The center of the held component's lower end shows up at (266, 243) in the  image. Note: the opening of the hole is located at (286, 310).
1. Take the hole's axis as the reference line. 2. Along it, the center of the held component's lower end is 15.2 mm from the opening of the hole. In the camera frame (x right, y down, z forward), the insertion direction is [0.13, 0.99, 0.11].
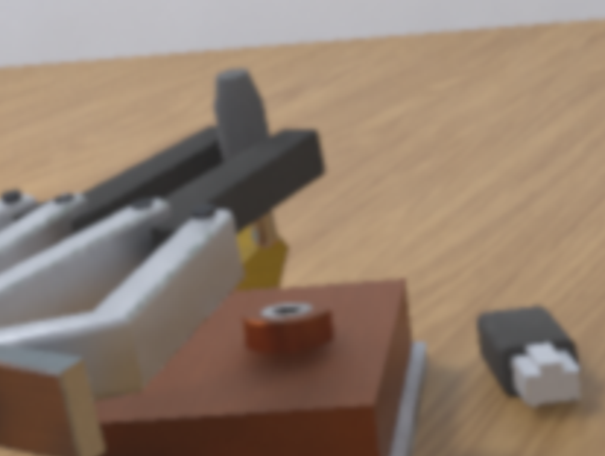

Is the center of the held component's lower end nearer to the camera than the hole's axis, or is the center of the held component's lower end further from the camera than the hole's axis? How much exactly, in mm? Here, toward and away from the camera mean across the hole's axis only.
Can't tell exactly from this view: somewhere between 5.0 mm nearer and 6.0 mm further. A closer look or another angle would help.

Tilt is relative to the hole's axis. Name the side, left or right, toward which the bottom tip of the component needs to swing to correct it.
left

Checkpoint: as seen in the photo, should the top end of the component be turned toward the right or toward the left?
right

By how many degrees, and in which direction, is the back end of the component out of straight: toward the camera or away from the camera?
9°, toward the camera
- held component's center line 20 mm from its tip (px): (248, 156)
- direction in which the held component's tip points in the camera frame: [0.21, 0.94, 0.25]
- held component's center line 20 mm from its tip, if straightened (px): (255, 151)
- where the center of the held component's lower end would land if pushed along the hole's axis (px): (274, 312)
